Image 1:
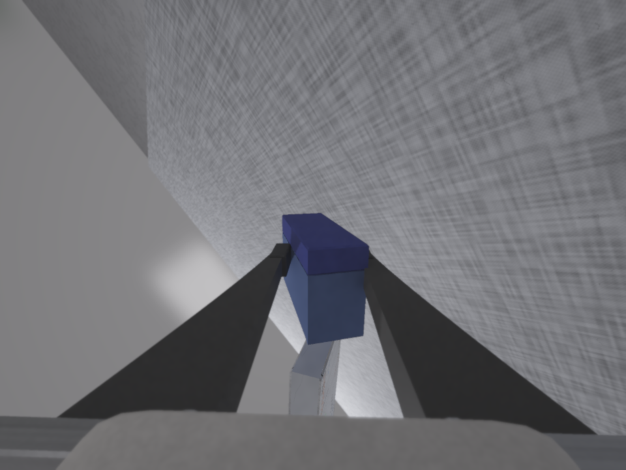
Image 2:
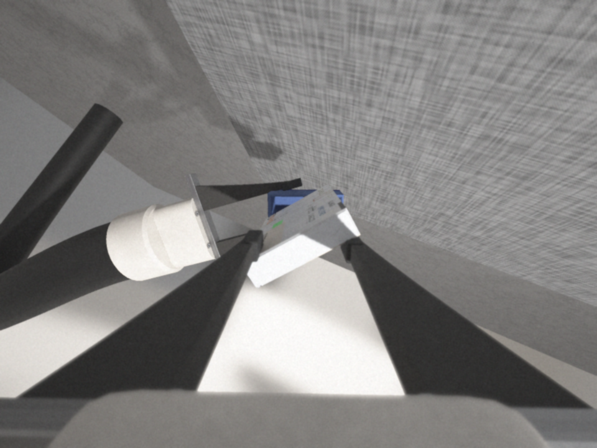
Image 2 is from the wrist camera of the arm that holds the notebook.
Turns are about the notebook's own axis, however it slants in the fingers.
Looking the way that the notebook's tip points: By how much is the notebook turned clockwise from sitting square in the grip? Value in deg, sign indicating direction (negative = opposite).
-30

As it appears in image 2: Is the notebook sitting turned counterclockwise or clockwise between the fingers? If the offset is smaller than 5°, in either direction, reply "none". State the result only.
Counterclockwise
